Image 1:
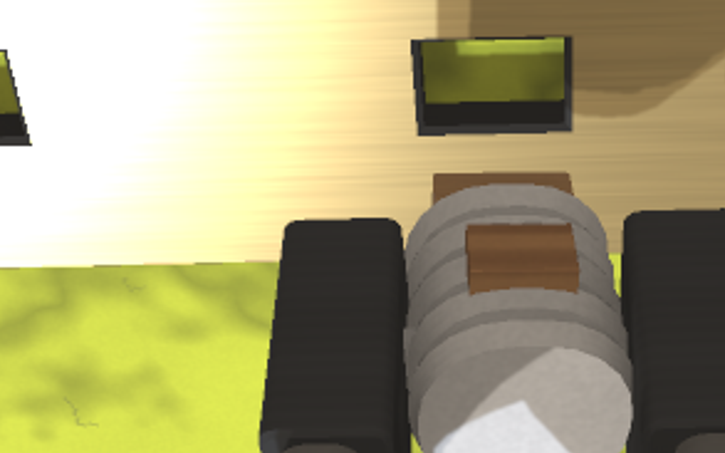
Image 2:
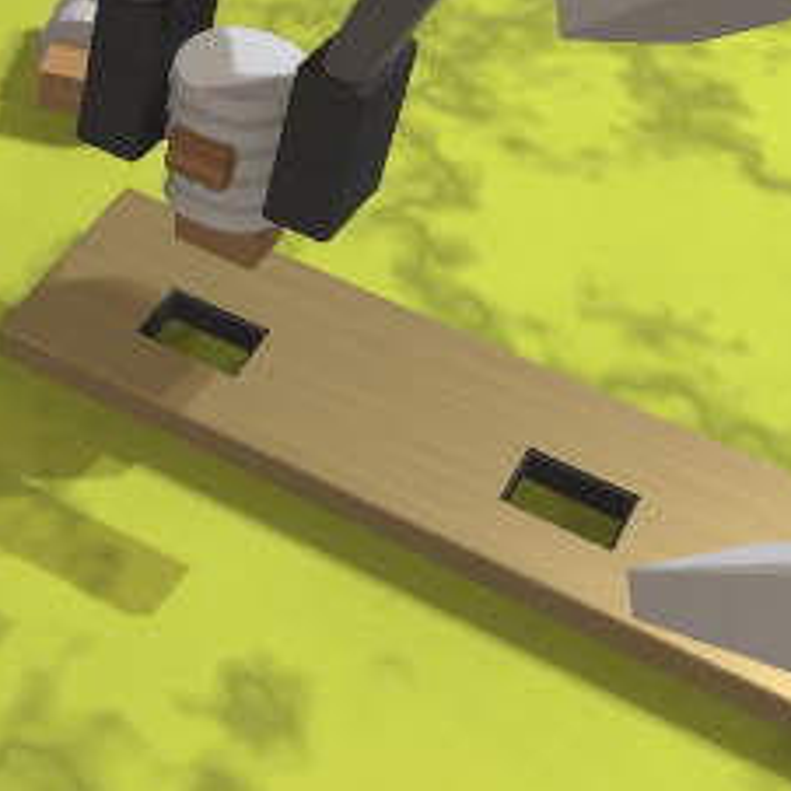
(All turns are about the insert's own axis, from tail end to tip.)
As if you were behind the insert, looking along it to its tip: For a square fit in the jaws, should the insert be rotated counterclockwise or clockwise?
Counterclockwise
